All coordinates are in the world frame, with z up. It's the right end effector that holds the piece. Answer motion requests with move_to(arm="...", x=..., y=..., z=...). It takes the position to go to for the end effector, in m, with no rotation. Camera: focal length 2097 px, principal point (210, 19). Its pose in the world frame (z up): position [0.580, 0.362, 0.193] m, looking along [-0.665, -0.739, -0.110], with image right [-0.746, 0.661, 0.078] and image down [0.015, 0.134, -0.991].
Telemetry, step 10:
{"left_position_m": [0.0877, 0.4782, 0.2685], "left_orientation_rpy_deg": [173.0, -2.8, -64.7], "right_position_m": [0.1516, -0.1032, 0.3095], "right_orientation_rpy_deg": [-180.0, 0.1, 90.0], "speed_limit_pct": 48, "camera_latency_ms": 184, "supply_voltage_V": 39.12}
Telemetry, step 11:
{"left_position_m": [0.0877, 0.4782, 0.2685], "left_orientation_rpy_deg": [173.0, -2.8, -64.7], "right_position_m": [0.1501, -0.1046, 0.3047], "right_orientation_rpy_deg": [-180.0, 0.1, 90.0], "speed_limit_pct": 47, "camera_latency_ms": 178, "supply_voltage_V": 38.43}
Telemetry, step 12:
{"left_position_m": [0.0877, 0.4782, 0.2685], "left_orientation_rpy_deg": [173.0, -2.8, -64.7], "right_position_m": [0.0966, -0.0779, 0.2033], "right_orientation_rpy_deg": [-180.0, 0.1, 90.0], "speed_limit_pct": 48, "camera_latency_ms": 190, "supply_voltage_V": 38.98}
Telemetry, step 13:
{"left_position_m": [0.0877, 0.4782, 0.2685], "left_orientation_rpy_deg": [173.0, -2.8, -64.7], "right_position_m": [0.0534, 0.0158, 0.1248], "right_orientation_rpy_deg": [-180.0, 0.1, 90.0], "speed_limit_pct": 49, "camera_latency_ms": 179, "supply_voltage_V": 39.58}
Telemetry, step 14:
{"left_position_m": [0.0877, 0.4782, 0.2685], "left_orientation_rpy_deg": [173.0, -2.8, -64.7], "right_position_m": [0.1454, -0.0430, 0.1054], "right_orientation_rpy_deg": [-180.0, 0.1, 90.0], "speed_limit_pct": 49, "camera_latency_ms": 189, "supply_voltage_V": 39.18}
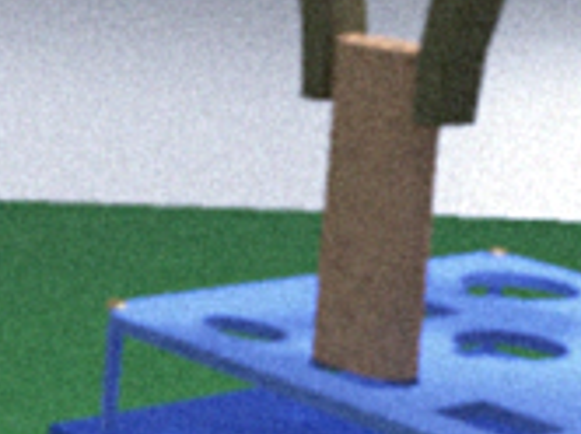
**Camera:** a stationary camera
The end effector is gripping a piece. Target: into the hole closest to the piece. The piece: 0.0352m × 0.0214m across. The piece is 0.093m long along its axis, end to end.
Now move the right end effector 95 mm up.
move_to(arm="right", x=0.1454, y=-0.0430, z=0.2004)
